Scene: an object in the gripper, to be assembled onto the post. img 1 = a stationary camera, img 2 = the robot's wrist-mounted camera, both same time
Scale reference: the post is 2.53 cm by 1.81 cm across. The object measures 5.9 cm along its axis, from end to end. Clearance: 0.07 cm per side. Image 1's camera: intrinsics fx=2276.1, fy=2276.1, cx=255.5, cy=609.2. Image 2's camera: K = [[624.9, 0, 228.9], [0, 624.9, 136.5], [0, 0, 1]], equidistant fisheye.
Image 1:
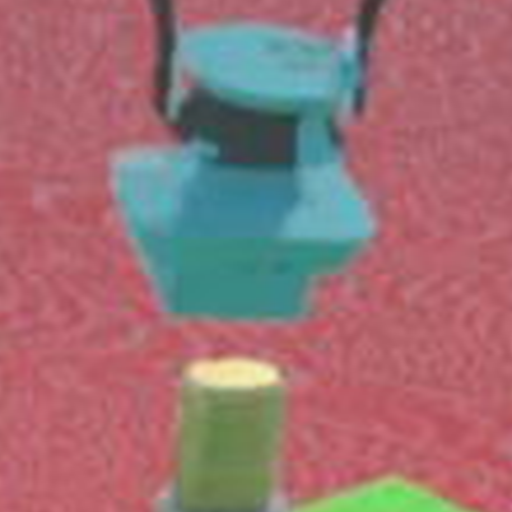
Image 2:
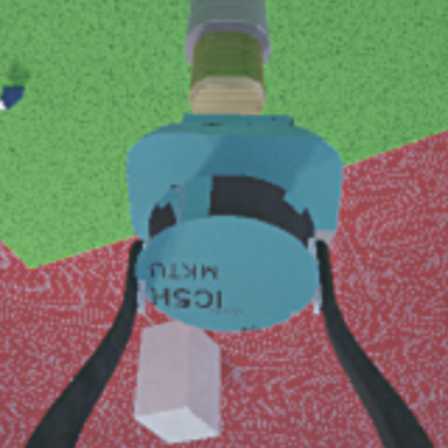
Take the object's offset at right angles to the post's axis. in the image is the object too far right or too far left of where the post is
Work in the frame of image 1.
too far left
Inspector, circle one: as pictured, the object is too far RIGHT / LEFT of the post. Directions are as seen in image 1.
Left
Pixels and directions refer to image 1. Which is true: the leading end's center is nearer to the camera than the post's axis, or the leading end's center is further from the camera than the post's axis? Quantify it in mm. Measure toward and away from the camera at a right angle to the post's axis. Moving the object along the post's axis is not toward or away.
further, 3.4 mm
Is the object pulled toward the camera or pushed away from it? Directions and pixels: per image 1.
pushed
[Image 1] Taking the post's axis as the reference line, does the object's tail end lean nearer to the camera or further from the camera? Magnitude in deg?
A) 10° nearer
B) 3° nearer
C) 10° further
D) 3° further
A
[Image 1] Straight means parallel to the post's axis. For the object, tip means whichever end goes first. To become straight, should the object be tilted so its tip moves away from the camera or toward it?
It should be tilted so its tip moves toward the camera.
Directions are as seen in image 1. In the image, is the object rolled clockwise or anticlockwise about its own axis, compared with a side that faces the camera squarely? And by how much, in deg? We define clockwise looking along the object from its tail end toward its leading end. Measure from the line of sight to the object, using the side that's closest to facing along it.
anticlockwise, 21°
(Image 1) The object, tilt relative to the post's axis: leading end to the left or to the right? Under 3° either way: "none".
left
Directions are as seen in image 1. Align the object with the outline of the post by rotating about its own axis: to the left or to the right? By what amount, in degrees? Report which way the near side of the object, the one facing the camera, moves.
0°
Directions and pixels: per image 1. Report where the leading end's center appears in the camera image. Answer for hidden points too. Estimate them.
[221, 289]
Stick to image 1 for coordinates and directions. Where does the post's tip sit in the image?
[233, 373]
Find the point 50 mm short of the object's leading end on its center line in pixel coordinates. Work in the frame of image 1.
[263, 96]
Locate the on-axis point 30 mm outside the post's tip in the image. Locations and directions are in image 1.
[244, 253]
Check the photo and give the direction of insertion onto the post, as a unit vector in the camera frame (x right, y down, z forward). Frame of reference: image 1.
[-0.09, 0.87, 0.48]
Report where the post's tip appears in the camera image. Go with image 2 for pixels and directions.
[227, 103]
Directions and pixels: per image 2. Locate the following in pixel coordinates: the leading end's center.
[237, 152]
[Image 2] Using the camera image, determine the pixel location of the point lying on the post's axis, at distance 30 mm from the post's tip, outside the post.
[227, 164]
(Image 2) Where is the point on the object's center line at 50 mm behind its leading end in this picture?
[229, 255]
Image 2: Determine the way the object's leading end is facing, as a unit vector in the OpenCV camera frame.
[0.05, -0.47, 0.88]
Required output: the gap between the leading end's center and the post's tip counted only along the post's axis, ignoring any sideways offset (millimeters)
19.3 mm
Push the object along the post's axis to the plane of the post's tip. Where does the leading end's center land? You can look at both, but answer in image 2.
[237, 114]
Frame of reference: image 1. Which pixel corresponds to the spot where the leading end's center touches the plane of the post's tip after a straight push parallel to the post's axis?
[214, 366]
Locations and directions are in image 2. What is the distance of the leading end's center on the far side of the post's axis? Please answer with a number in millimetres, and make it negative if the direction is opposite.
4.6
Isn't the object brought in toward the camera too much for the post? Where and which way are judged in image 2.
No
